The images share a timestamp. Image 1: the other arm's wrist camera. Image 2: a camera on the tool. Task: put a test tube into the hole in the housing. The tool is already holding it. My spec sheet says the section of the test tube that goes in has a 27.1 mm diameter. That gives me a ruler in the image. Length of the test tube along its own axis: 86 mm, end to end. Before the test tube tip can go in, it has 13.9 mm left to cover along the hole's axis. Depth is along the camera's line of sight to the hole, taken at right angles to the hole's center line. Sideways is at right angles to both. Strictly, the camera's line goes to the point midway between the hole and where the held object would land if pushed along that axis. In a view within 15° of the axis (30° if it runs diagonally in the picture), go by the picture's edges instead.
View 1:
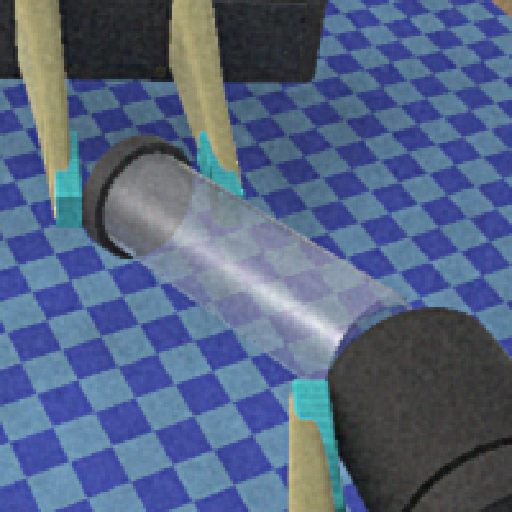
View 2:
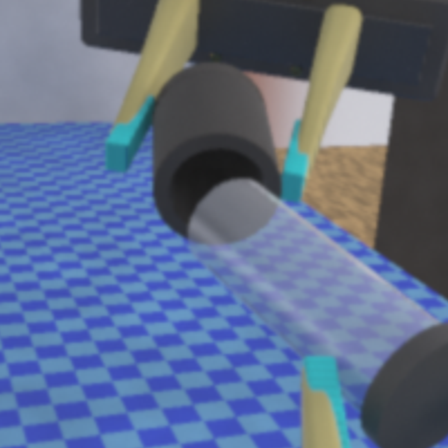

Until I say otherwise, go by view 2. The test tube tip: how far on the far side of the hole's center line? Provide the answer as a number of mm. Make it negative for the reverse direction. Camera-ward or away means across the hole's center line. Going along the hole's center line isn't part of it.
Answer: 1.6
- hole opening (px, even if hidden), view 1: (409, 386)
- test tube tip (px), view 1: (373, 353)
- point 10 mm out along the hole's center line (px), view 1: (390, 358)
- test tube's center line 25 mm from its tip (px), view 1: (292, 299)
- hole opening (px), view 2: (217, 192)
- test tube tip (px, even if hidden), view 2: (227, 222)
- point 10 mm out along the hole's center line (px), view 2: (219, 210)
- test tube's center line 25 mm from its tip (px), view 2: (278, 264)
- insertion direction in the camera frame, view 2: [-0.06, -0.67, 0.74]
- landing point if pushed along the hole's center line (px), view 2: (224, 196)
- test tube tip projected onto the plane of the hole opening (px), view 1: (398, 392)
